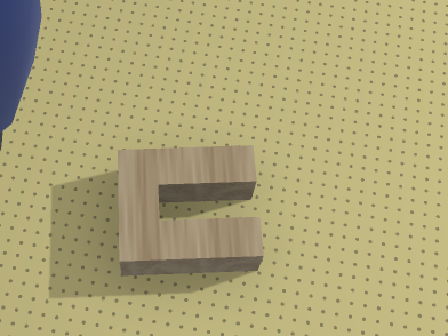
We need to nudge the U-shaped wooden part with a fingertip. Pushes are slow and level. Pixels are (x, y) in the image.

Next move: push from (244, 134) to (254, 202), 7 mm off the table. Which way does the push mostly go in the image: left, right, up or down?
down

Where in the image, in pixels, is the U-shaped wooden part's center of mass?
(182, 210)

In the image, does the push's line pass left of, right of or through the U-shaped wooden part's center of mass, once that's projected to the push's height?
Right of it

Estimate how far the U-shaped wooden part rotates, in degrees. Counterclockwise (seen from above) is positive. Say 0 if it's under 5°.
-27
